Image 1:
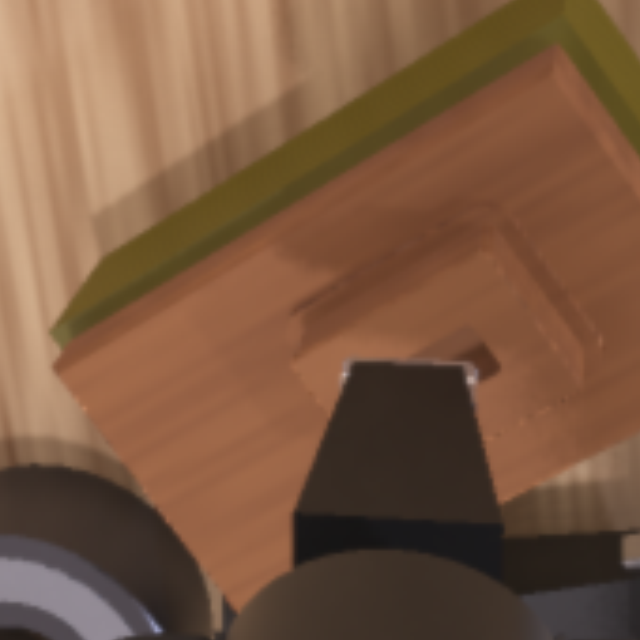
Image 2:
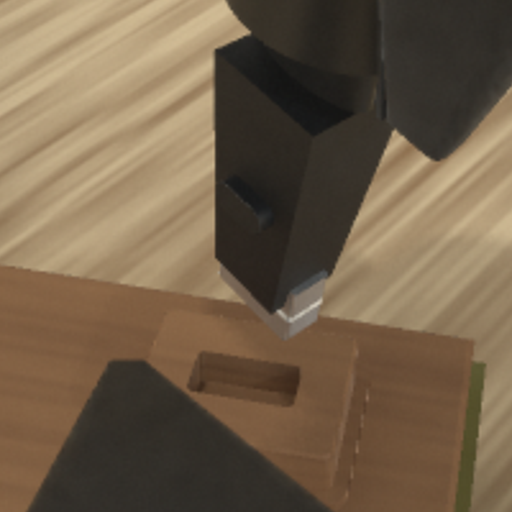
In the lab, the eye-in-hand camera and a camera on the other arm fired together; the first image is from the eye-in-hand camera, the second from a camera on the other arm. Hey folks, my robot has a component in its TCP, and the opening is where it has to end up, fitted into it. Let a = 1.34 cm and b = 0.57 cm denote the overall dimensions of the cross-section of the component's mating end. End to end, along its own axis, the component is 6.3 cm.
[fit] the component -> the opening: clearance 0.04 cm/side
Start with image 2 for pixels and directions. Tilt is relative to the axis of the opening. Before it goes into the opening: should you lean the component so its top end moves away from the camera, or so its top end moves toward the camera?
away

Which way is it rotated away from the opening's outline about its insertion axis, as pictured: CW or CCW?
CW

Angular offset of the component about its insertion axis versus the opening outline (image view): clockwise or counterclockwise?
clockwise

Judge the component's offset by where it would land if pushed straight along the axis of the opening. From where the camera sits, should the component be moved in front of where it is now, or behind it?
in front

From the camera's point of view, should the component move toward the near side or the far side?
Toward the near side.

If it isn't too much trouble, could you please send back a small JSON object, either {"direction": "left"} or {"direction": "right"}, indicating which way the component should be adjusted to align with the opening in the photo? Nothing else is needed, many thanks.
{"direction": "left"}

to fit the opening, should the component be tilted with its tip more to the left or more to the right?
right

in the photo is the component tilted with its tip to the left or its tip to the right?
left

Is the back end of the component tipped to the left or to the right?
right
